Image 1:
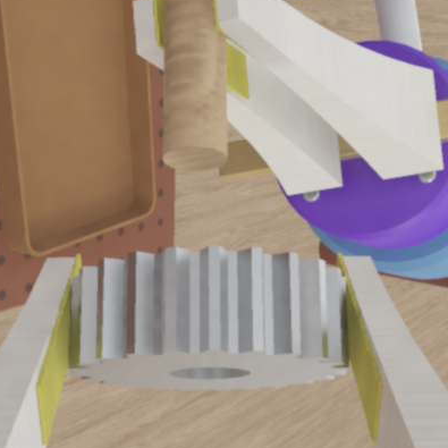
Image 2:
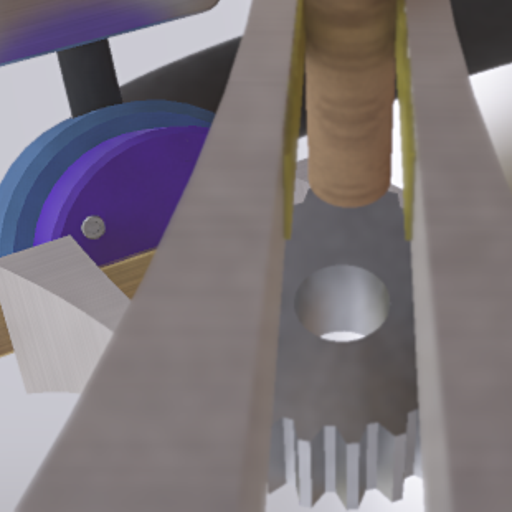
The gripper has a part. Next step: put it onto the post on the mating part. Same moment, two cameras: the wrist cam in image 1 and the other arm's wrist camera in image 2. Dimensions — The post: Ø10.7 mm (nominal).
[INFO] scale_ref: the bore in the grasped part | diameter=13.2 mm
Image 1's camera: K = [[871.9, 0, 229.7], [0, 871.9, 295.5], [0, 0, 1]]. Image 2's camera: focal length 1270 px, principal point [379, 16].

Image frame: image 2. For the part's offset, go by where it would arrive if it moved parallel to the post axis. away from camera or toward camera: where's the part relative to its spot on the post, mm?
toward camera, 3 mm
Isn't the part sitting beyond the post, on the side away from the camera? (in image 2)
No
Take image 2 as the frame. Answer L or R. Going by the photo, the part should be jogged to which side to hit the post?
R
